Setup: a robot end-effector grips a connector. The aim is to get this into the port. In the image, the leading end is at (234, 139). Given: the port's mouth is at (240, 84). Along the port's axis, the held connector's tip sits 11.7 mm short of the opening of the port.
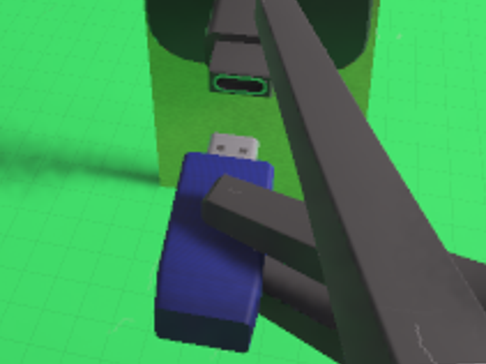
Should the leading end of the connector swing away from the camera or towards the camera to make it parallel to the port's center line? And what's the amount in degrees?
1° away
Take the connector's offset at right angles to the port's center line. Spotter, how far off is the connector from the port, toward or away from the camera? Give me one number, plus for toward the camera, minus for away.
-1.2 mm
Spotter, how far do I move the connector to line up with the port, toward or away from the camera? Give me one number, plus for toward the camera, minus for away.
+1.2 mm
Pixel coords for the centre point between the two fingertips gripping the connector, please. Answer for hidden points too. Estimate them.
(209, 226)
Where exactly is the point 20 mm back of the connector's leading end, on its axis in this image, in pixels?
(216, 242)
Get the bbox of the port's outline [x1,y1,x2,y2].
[216, 77, 264, 92]
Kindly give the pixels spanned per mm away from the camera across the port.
4.1
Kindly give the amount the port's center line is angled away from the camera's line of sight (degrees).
44
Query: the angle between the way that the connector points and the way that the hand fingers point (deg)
70
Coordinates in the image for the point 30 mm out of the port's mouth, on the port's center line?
(214, 226)
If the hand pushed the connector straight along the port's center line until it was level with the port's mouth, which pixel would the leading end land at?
(242, 90)
